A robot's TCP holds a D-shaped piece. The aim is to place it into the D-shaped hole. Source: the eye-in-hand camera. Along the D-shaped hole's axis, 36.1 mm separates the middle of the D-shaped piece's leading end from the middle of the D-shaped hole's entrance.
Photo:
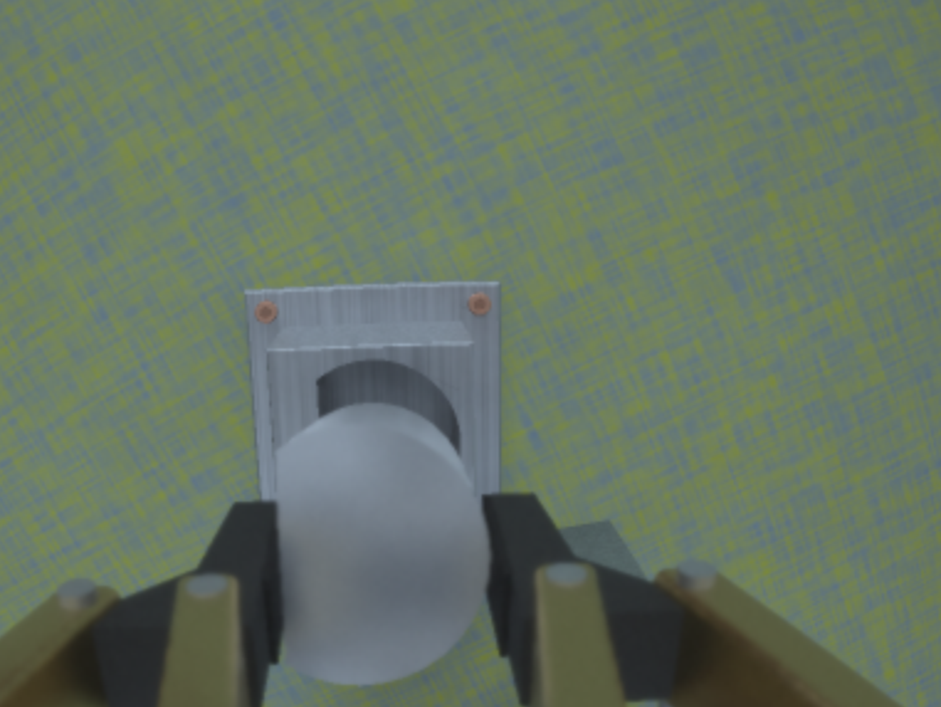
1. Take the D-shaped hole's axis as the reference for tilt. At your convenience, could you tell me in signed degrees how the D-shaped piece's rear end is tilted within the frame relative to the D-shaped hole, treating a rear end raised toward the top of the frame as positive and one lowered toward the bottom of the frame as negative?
+9.1°
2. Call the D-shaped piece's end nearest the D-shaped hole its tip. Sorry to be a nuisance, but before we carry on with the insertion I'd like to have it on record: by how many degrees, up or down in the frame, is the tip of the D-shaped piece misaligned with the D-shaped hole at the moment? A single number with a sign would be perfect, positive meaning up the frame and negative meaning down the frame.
-9.1°
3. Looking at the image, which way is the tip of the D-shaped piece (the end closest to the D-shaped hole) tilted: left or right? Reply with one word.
right
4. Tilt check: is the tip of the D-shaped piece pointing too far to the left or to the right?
right
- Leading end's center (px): [372, 497]
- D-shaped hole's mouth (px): [373, 445]
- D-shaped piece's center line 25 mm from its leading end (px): [366, 522]
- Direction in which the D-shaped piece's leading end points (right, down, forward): [0.04, -0.20, 0.98]
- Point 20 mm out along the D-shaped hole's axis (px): [372, 471]
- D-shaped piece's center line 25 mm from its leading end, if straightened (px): [370, 547]
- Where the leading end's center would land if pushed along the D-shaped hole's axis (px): [375, 446]
